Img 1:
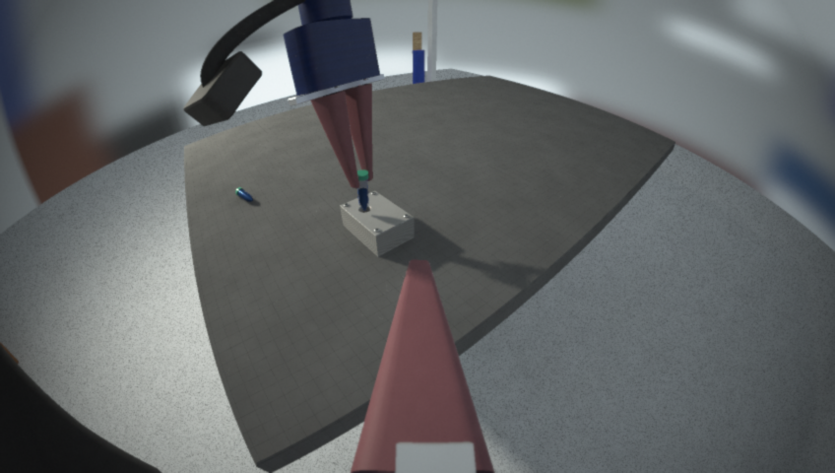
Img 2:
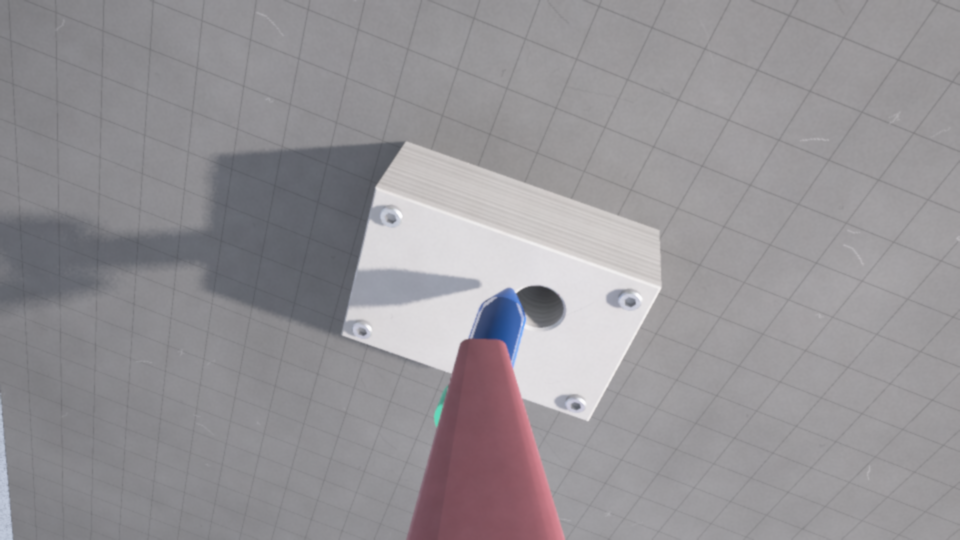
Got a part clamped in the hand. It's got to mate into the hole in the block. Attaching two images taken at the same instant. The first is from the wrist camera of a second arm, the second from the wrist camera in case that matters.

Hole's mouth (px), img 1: [364, 208]
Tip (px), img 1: [364, 210]
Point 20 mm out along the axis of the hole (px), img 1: [363, 192]
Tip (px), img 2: [509, 292]
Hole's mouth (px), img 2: [537, 308]
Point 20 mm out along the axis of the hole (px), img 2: [526, 360]
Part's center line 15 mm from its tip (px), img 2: [497, 330]
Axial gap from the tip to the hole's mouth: 4.4 mm
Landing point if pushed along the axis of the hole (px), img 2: [512, 282]
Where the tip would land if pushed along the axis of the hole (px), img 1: [365, 213]

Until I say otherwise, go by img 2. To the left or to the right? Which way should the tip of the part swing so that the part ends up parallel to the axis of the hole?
Left

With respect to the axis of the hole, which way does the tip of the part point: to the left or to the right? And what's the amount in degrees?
Right, 2°

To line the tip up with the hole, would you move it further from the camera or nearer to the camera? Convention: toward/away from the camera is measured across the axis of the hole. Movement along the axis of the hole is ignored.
Further
